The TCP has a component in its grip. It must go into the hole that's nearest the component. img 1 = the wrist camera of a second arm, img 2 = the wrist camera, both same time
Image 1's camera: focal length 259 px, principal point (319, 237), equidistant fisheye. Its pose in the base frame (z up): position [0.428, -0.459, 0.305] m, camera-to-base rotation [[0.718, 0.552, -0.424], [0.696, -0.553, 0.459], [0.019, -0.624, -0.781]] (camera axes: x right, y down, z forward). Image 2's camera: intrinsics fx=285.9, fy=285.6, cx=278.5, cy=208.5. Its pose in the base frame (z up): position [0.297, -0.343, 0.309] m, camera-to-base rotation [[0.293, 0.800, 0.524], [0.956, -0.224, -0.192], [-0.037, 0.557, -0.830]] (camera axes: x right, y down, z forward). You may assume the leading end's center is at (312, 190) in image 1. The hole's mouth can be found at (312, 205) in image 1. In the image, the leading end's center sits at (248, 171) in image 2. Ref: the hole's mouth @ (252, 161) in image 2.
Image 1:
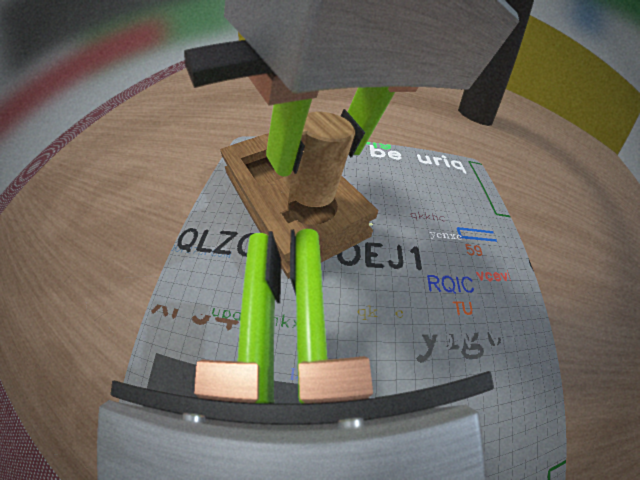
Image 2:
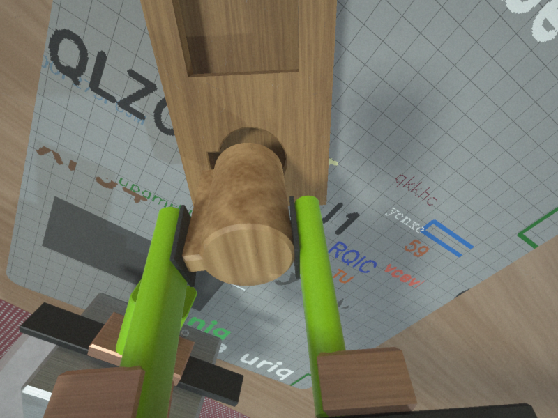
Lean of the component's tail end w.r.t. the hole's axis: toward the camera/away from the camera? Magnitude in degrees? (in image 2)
5 degrees away

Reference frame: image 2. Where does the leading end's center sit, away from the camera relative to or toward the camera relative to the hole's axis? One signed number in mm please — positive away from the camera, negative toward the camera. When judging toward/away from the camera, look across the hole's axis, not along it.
-0.7

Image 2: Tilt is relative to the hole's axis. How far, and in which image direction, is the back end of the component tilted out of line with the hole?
8° to the right
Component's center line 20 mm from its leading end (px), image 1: (317, 165)
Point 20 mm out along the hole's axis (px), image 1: (312, 181)
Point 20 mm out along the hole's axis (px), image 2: (246, 182)
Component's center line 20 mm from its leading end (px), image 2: (248, 202)
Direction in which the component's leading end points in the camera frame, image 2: [-0.07, -0.66, 0.75]
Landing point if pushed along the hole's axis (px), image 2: (252, 159)
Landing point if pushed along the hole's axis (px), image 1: (312, 205)

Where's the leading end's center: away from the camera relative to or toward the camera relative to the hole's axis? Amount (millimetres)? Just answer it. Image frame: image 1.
0.7 mm away
